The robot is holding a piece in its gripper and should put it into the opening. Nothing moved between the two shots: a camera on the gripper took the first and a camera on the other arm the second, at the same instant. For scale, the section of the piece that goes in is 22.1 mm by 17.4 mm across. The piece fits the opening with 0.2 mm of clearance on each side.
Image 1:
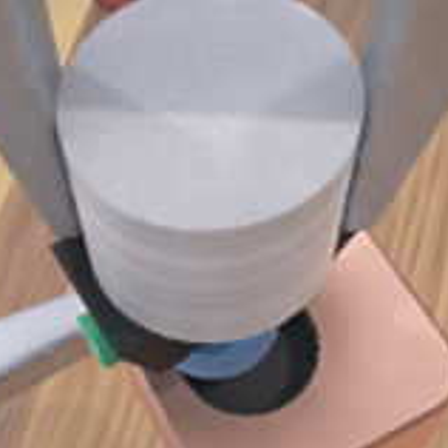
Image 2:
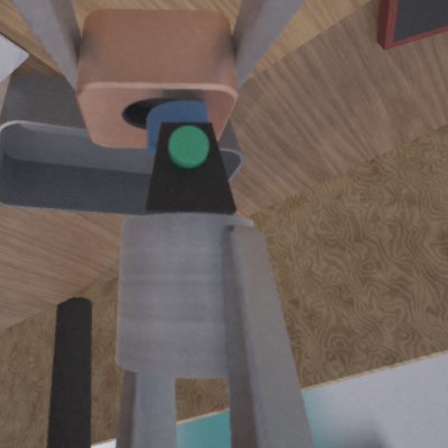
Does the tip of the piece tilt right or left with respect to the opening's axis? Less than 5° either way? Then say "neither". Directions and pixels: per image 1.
neither
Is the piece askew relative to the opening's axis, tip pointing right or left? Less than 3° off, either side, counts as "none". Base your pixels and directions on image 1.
none
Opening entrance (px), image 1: [247, 346]
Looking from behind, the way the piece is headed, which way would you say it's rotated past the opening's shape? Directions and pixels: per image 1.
Counterclockwise.
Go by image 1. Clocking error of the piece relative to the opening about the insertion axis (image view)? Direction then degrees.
CCW 2.7 deg
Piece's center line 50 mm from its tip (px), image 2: [188, 301]
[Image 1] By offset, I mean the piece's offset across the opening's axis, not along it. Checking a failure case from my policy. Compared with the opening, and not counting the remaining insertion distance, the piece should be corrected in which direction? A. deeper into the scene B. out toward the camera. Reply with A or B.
B
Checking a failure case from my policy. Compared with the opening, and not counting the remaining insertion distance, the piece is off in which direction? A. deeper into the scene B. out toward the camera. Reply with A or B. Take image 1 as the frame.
A
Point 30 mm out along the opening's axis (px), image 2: [161, 215]
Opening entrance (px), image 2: [161, 116]
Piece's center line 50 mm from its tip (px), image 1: [210, 157]
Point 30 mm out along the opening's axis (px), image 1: [245, 267]
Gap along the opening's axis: 1 mm
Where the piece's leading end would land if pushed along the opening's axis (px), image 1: [213, 321]
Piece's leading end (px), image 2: [183, 115]
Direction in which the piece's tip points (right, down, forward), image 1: [0.05, 0.47, 0.88]
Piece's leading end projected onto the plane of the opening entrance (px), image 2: [183, 112]
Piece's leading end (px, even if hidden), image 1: [213, 319]
